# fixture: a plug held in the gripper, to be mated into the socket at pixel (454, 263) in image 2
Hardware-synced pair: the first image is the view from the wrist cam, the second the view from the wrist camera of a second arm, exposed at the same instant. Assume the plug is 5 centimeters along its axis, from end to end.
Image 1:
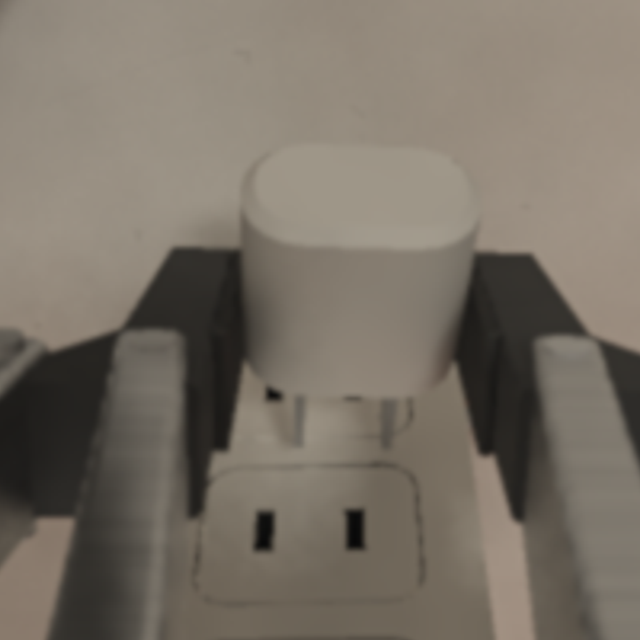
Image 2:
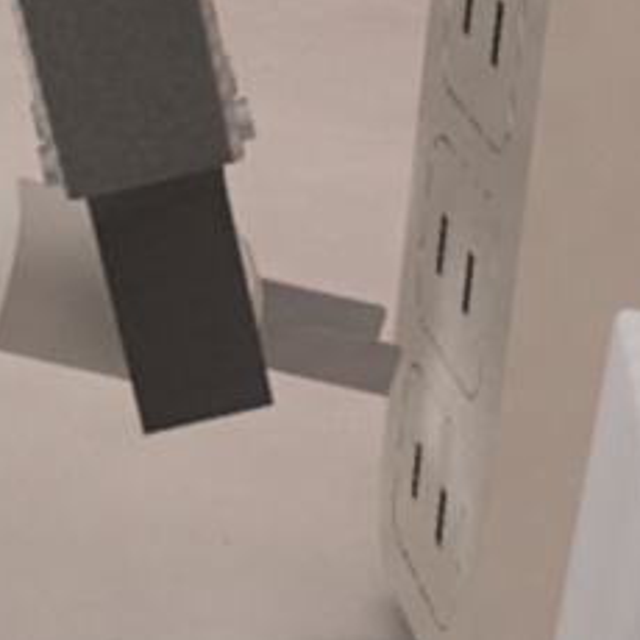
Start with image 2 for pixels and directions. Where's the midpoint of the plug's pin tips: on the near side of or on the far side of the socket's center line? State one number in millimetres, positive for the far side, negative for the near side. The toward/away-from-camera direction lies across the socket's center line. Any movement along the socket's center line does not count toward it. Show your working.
Image 2: tip at [388, 351], socket at [454, 263]
Image 1: tip at [342, 431], socket at [309, 529]
Let g be the gap along the axis, d the offset away from image 2's camera, and s the offset downward in image 2
s ≈ 10.6 mm
In image 2 it looks 7.9 mm out along the axis: 0.96 g + 0.26 d = 7.9
In image 1 it looks 5.6 mm across the axis (right is positive): 0.95 d - 0.31 s = 5.6
Solving: g = 5.7 mm, d = 9.4 mm
Answer: 9.4

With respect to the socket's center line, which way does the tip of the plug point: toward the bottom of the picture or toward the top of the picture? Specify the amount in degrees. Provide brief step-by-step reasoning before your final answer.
Tip at [388, 351]
30 mm back along its center line: [151, 295]
If it were straight, that would be at [144, 349]
The difference has a component of 53.6 px toward the top of the picture
At about 8.3 px/mm, that's 53.6 / 8.3 = 6.5 mm
Its tail end leans asin(6.5 / 30) = 13° that way, so its tip points toward the bottom of the picture
Answer: 13° down
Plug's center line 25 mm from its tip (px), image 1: [350, 324]
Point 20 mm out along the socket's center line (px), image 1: [303, 425]
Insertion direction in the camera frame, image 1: [0.03, 0.83, 0.56]
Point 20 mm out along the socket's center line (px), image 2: [289, 261]
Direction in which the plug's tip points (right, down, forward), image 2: [0.97, 0.23, 0.12]
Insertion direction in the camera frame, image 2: [0.99, 0.02, 0.12]
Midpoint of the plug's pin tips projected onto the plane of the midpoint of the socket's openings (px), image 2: [433, 352]
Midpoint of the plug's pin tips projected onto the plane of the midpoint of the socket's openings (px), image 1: [343, 459]

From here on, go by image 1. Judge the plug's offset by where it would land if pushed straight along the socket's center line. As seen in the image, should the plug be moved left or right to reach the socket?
Left

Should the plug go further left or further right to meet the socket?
left
